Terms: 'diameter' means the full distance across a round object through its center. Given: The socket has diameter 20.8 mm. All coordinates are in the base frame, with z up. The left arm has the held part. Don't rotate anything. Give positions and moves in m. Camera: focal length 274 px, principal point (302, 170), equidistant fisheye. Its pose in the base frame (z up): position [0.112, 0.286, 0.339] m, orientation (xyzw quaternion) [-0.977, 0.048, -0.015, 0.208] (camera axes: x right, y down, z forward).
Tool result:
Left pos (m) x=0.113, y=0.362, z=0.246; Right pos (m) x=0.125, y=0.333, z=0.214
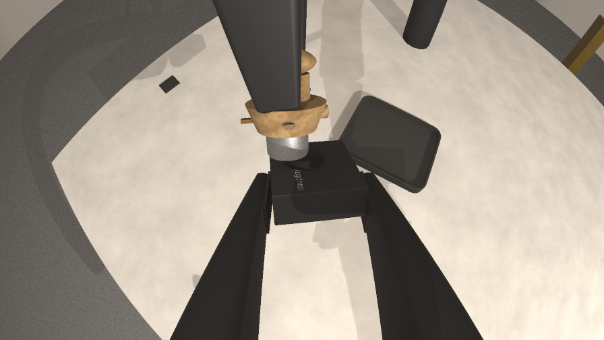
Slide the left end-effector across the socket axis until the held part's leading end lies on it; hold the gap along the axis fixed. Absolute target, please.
x=0.121, y=0.365, z=0.244
